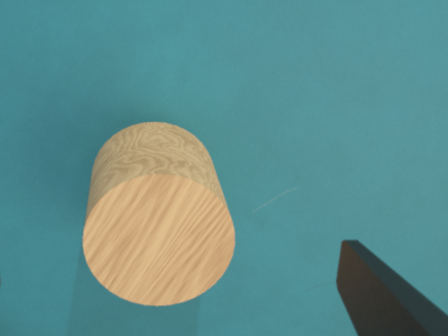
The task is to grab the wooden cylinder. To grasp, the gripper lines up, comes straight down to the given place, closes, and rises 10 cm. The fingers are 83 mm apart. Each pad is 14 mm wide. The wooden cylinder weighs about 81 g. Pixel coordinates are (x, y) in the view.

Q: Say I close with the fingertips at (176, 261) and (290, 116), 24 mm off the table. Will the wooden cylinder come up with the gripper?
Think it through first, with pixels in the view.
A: Way in: a finger hits the wooden cylinder at (170, 297).
Answer: No
